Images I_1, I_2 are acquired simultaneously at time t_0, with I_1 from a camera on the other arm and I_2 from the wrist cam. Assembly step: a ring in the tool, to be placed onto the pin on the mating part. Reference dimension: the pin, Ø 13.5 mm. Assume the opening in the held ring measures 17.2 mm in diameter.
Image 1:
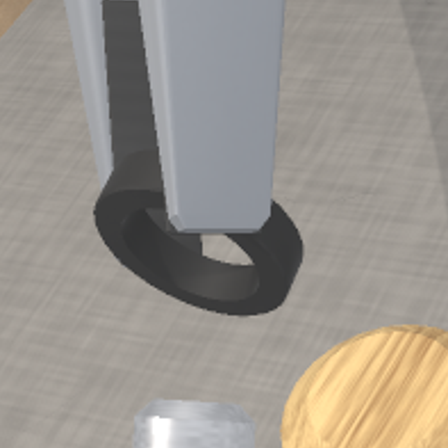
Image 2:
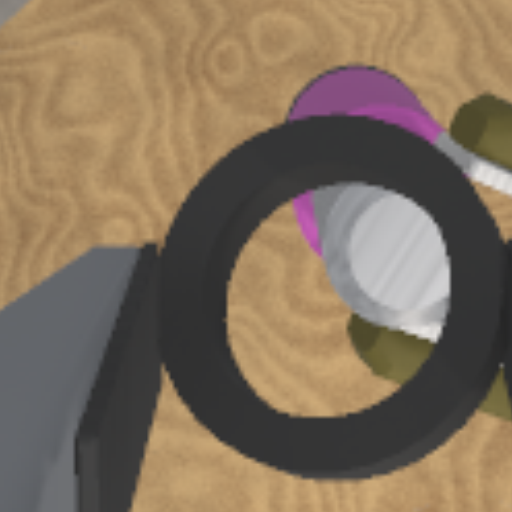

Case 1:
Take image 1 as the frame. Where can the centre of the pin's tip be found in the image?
(196, 401)
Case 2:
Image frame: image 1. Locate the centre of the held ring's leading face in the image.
(190, 256)
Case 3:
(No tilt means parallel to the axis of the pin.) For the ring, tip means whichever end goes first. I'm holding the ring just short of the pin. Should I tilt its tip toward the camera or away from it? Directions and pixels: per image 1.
Away from the camera.
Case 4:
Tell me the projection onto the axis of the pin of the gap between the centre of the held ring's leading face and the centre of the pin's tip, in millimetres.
16.8
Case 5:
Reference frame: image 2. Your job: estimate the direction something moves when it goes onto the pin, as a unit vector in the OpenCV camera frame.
[-0.07, -0.04, 1.00]
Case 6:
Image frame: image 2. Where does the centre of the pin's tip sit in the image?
(408, 251)
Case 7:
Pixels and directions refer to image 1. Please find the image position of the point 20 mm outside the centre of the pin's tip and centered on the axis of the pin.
(206, 223)
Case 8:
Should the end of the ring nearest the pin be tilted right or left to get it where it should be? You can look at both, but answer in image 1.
right
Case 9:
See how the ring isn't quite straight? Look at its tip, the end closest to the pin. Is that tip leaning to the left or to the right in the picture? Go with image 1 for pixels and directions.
Left
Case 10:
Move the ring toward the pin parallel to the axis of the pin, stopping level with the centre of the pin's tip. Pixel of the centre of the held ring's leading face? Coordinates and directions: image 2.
(332, 254)
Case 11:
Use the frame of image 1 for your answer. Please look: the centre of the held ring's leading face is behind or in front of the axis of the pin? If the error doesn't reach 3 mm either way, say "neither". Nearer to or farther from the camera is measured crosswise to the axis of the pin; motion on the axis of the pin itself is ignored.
behind
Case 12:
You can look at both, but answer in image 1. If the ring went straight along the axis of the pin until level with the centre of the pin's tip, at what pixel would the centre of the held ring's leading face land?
(182, 400)
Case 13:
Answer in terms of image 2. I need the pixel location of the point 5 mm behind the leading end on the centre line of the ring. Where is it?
(325, 287)
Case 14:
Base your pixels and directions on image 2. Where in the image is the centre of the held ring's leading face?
(343, 303)
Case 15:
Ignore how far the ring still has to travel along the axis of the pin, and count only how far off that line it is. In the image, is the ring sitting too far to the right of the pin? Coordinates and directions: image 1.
No
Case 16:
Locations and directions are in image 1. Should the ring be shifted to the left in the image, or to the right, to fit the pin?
It should be shifted to the right.
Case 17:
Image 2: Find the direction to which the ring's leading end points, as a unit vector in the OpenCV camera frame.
[0.23, 0.38, 0.90]
